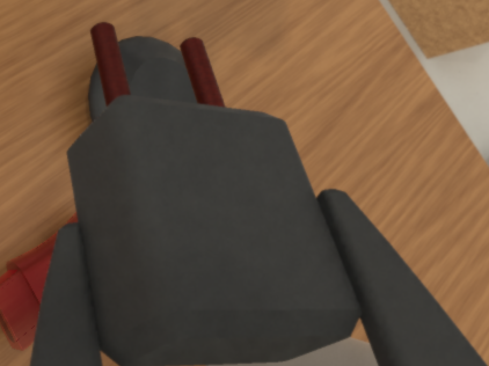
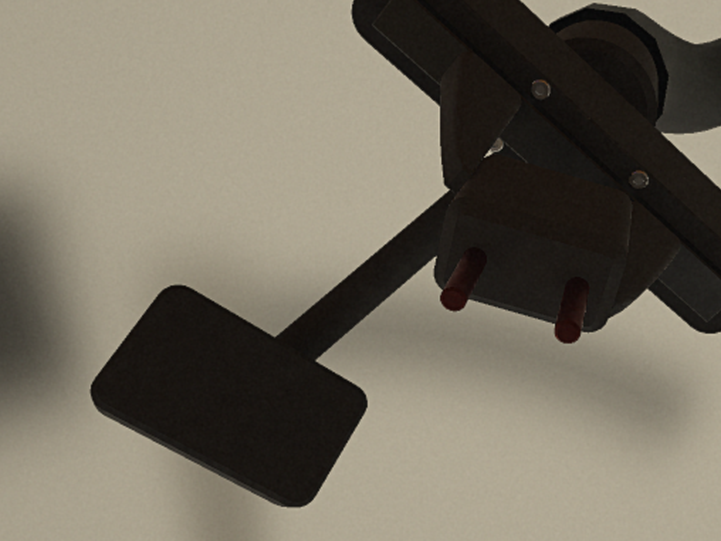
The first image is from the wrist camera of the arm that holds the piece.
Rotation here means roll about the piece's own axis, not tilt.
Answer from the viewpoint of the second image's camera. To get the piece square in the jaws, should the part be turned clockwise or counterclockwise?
clockwise
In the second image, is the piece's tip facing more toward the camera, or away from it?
toward
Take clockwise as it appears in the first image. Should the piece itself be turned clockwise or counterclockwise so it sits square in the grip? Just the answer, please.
counterclockwise
